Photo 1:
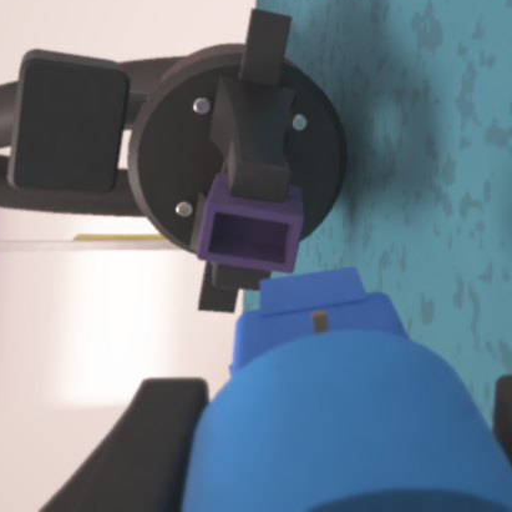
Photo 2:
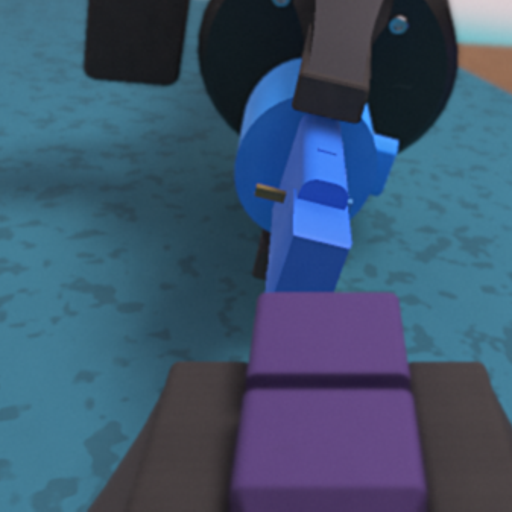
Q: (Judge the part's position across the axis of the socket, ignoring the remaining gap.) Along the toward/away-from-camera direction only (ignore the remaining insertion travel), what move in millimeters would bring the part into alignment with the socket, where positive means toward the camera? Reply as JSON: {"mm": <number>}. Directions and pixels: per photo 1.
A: {"mm": -1}

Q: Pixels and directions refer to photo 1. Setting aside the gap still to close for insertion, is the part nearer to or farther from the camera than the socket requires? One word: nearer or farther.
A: nearer

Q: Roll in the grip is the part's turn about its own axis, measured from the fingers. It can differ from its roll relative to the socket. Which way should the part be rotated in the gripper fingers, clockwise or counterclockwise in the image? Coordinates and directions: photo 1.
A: Clockwise

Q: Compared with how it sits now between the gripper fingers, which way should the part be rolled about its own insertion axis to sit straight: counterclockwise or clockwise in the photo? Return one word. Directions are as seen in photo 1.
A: clockwise

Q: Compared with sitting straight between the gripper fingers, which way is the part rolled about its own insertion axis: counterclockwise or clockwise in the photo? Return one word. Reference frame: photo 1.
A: counterclockwise

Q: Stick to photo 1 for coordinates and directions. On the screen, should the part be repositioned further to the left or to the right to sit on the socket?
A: It should be repositioned further to the left.

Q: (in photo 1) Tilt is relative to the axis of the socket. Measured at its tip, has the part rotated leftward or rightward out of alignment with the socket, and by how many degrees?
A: Leftward, 2°

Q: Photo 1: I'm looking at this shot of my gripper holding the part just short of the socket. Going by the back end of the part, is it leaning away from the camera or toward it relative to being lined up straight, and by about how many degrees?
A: Toward the camera, 2°

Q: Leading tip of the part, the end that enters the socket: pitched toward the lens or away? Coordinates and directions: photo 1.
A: Away

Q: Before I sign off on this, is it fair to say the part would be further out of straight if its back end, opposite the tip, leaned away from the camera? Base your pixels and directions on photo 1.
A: No

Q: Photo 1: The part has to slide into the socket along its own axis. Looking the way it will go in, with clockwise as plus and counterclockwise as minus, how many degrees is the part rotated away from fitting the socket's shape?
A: -17°
